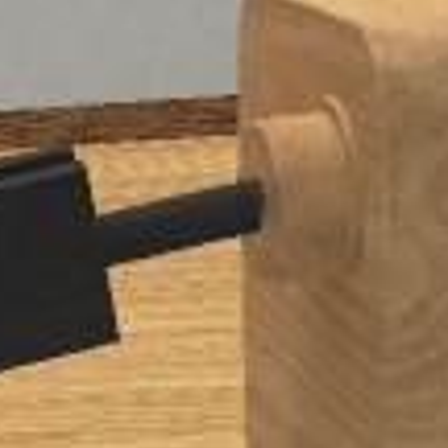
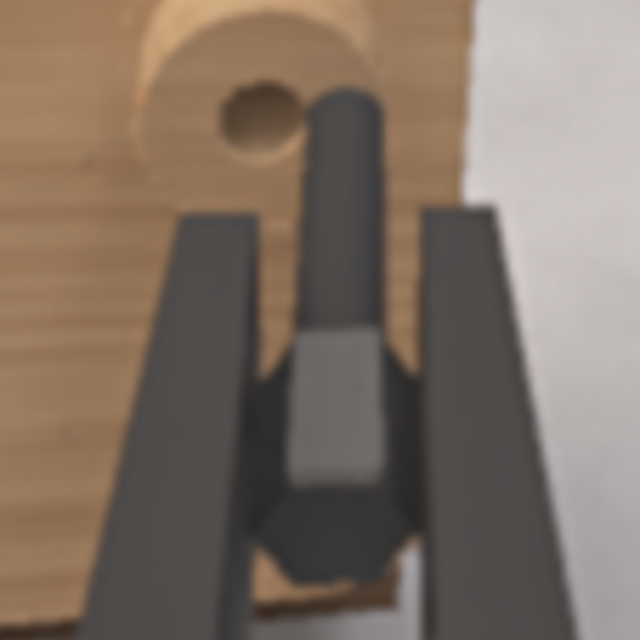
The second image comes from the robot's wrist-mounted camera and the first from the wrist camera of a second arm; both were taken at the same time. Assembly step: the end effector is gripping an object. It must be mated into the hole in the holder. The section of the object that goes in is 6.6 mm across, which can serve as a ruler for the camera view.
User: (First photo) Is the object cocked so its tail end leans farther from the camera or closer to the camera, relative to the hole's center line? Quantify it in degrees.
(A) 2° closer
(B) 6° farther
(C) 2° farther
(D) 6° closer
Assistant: B

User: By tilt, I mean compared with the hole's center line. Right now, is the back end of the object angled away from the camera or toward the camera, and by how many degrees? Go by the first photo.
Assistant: Away from the camera, 6 degrees

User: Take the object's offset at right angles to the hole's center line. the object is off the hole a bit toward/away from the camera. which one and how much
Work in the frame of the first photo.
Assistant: toward, 6.8 mm

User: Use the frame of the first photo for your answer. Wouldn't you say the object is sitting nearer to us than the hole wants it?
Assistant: Yes

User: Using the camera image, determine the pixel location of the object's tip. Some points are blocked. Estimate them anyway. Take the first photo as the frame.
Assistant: x=254, y=205

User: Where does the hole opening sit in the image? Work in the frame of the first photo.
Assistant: x=257, y=203

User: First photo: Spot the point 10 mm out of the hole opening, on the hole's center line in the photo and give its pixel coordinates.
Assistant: x=180, y=212

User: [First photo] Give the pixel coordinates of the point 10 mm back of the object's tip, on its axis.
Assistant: x=174, y=224

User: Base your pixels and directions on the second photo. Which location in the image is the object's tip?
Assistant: x=345, y=119

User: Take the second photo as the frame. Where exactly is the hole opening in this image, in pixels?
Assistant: x=261, y=121

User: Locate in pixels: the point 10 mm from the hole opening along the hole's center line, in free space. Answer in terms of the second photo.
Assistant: x=263, y=203

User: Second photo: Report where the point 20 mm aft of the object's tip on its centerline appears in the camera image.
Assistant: x=339, y=337

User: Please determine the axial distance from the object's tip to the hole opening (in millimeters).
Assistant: 2.3

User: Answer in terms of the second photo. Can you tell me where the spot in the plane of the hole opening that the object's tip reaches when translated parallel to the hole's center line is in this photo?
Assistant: x=343, y=102

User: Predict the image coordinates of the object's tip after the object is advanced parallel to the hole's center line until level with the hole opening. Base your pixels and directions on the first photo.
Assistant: x=272, y=203
